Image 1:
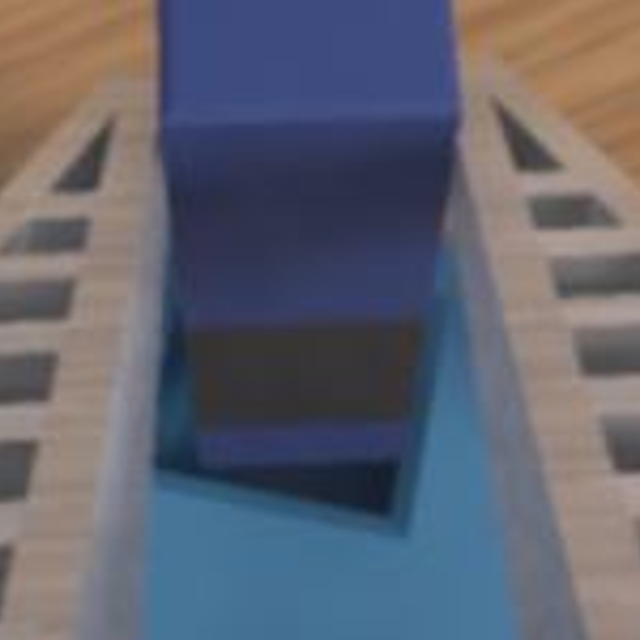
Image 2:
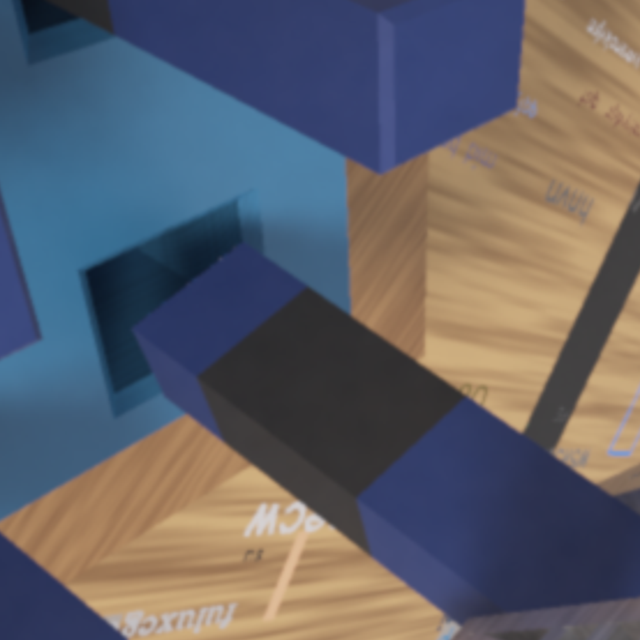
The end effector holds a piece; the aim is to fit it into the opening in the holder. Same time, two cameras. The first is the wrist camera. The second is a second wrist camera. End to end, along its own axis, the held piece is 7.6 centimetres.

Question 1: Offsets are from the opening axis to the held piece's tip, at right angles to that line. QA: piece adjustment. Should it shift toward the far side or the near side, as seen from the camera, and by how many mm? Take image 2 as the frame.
Far side, 2 mm
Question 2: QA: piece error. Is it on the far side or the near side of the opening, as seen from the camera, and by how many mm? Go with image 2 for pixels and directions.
Near side, 2 mm
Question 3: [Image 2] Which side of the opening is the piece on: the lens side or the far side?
the lens side
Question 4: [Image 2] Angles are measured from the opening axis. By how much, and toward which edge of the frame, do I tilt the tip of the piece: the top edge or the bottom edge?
3° toward the bottom edge
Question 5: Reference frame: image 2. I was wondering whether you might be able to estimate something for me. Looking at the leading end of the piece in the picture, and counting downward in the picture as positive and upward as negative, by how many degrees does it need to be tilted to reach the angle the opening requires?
+3°
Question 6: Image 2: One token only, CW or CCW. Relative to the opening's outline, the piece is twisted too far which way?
CCW
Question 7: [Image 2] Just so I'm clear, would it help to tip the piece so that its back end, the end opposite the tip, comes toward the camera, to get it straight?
Yes
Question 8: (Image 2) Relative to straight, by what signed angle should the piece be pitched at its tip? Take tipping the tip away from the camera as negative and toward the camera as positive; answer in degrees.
-4°
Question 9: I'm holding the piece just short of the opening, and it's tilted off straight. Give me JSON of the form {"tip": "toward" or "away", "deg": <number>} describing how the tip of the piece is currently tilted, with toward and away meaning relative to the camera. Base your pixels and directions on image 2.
{"tip": "toward", "deg": 4}
